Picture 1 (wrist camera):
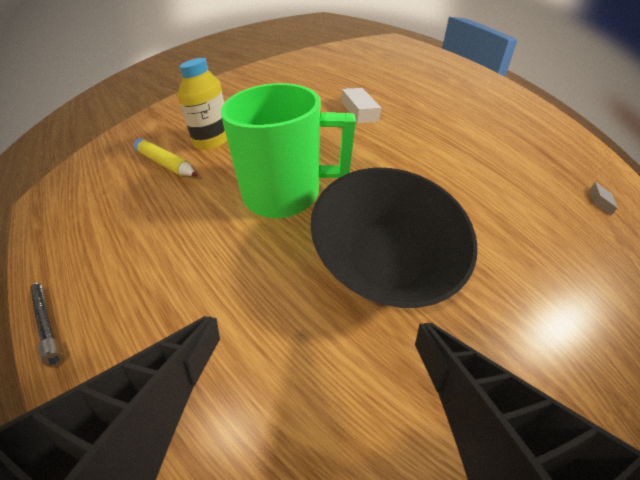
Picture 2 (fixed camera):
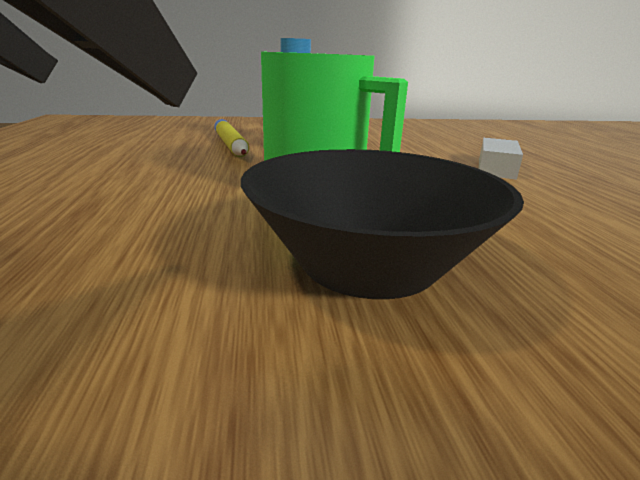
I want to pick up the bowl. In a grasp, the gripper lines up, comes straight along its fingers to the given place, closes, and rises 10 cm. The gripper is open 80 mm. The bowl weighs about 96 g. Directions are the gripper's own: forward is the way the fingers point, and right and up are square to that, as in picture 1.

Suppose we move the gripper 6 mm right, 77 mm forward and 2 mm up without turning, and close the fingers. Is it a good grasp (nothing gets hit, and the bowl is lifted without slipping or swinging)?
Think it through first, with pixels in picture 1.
Open fingertips: (266, 261) and (389, 265)
Their height above the table: 38 mm
Way in: clear.
The fingers overlap it by 15 mm from their tips.
Width at the pads: 16 mm
Once gripped, the pads press on it about 30° from head-on.
Weight: about 96 g
Center of mass: (391, 244)
That's more twist than the pads can resist.
Answer: No
